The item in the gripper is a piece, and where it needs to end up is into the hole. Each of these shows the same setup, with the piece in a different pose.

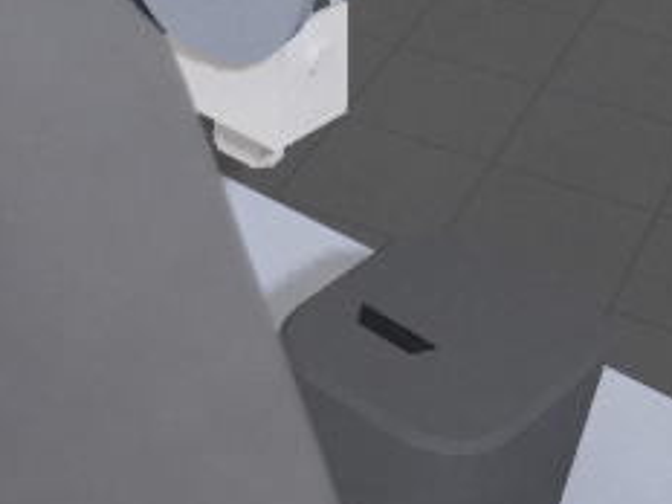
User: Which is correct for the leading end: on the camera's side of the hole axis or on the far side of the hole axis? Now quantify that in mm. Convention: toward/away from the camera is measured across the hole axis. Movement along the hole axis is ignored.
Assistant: far side, 15.5 mm
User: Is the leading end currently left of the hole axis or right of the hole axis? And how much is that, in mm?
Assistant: left, 19.5 mm
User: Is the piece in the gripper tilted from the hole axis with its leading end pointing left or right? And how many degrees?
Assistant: left, 2°
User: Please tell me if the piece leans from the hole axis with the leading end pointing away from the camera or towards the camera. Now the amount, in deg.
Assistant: towards, 3°
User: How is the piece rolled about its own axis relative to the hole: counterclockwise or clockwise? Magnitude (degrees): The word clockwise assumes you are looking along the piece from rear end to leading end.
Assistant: counterclockwise, 2°
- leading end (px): [241, 155]
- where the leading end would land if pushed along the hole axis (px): [235, 227]
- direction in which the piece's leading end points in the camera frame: [-0.05, 0.78, 0.63]

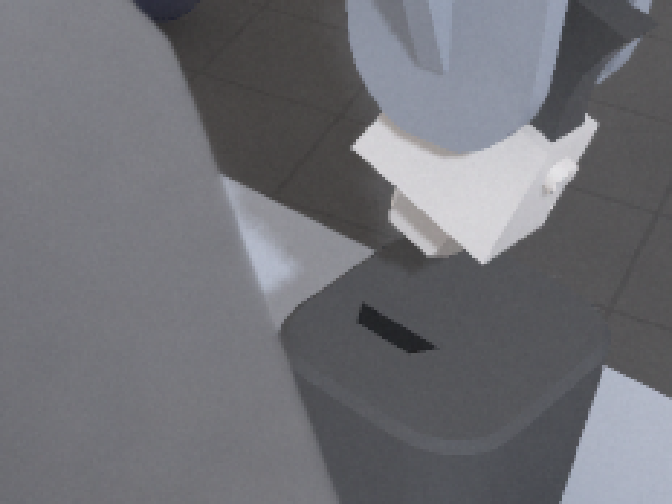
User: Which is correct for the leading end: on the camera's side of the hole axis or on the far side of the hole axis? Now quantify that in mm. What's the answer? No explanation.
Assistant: far side, 1.8 mm
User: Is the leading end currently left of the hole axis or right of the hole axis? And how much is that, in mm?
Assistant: right, 0.4 mm
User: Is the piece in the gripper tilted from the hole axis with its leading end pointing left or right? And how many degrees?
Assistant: left, 20°
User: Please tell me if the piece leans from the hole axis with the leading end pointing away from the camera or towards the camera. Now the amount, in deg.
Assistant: 0°
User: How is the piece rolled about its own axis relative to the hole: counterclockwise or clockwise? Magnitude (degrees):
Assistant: counterclockwise, 2°
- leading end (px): [413, 235]
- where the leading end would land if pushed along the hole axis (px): [396, 322]
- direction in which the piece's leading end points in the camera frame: [-0.33, 0.64, 0.70]

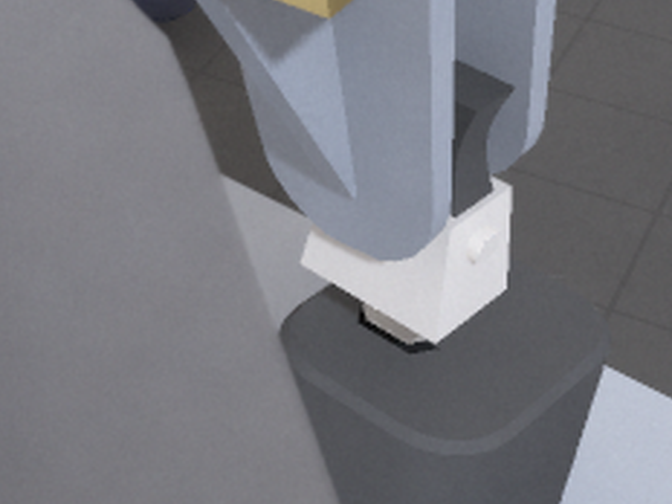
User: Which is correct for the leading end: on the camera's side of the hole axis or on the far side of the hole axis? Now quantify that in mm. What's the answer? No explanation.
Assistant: 0.0 mm
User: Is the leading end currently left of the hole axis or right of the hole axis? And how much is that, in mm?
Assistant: 0.0 mm
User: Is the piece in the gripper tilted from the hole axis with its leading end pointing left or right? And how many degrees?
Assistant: 0°
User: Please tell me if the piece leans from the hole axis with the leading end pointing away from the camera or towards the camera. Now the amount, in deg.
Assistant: 0°
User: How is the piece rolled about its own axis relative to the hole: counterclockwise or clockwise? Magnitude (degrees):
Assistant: 0°
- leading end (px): [392, 327]
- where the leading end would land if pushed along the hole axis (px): [391, 331]
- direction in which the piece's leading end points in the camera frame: [0.00, 0.74, 0.67]

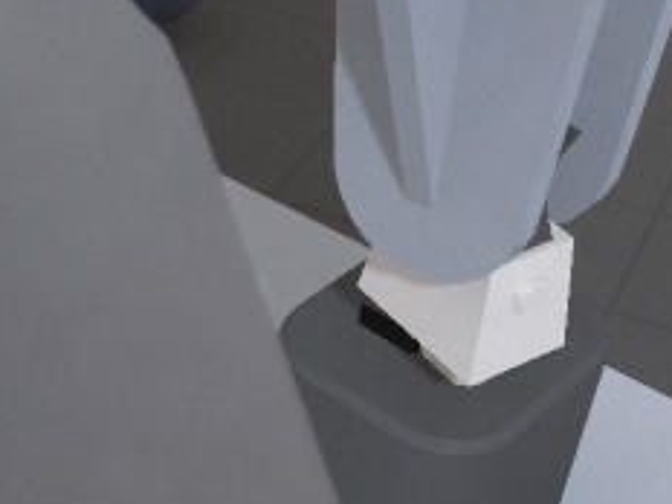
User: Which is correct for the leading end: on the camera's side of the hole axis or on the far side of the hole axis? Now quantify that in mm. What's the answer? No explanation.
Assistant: camera's side, 4.4 mm
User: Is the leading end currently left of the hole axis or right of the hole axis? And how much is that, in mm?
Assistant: right, 6.5 mm
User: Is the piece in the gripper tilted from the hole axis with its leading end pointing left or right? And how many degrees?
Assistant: 0°
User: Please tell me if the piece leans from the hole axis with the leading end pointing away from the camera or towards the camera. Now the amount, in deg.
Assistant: 0°
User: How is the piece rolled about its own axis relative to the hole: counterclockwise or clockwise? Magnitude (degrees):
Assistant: clockwise, 14°
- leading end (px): [446, 366]
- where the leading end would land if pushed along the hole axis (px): [446, 369]
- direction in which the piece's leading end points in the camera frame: [-0.01, 0.75, 0.66]

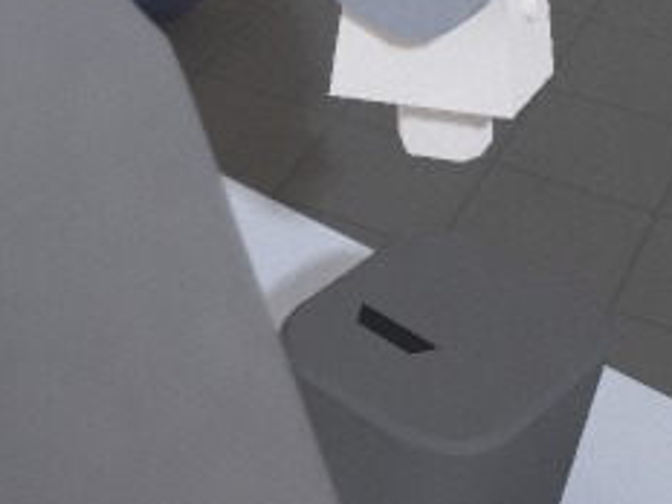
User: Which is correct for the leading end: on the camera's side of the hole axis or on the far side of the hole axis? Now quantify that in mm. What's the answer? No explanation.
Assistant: camera's side, 0.8 mm
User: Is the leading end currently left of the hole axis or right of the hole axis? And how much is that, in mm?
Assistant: right, 1.3 mm
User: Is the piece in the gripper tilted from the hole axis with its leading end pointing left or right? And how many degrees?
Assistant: right, 8°
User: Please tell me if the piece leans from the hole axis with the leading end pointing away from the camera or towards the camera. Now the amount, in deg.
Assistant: towards, 10°
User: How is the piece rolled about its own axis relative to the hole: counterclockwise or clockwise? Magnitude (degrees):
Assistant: counterclockwise, 15°
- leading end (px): [439, 153]
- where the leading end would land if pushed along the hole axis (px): [402, 338]
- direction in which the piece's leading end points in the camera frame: [0.08, 0.87, 0.49]

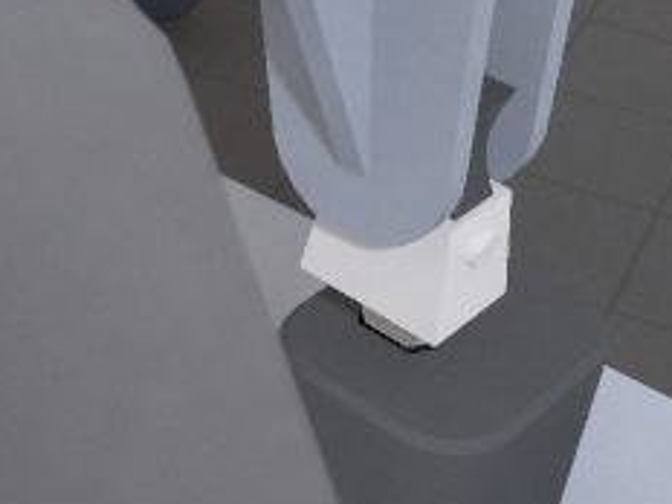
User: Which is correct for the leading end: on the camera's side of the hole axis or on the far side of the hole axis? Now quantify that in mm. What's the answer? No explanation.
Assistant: 0.0 mm
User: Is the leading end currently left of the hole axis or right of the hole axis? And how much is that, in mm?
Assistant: 0.0 mm
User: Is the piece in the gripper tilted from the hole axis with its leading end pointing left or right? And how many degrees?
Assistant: 0°
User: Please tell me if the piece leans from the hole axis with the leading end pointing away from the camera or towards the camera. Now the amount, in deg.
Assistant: 0°
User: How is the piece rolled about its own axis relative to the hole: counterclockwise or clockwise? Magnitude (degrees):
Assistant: 0°
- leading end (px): [392, 330]
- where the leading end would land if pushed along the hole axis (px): [391, 331]
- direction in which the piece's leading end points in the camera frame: [-0.01, 0.75, 0.67]

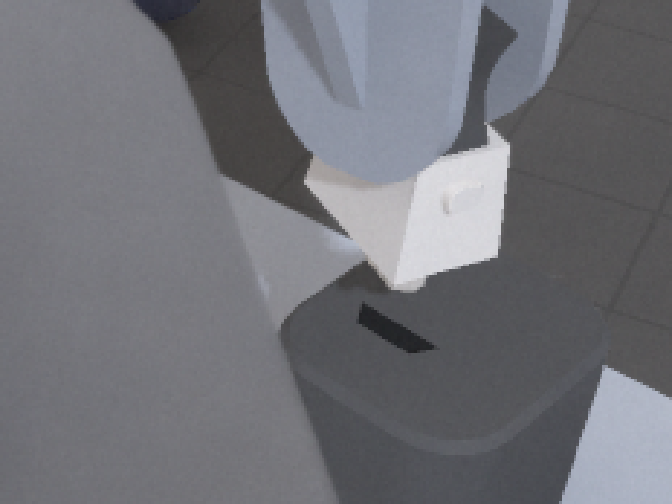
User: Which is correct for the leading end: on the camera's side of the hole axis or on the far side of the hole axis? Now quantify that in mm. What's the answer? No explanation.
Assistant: far side, 1.0 mm
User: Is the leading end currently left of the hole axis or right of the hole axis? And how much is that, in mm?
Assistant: left, 1.8 mm
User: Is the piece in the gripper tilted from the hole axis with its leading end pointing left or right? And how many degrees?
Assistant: left, 2°
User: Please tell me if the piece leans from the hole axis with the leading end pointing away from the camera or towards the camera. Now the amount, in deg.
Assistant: away, 1°
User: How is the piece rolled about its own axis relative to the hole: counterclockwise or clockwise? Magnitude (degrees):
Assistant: clockwise, 20°
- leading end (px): [385, 271]
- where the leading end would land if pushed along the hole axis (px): [376, 322]
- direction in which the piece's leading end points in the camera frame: [-0.04, 0.73, 0.69]

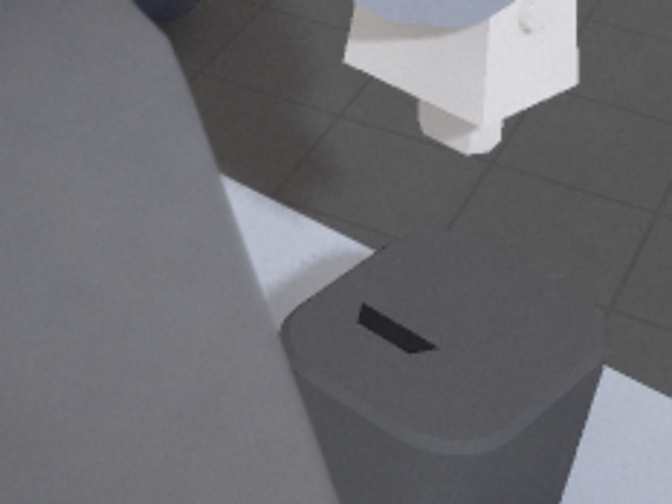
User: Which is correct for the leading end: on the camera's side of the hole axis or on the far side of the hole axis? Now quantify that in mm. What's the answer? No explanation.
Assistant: camera's side, 1.5 mm
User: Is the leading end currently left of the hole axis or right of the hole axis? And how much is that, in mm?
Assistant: right, 2.3 mm
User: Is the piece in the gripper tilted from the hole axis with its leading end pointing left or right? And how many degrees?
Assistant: right, 5°
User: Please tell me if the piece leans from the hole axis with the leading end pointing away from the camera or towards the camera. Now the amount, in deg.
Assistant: towards, 4°
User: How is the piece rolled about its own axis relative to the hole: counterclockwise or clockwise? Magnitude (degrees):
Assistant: clockwise, 9°
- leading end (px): [451, 140]
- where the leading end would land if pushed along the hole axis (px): [410, 344]
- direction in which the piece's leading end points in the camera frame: [0.06, 0.80, 0.59]
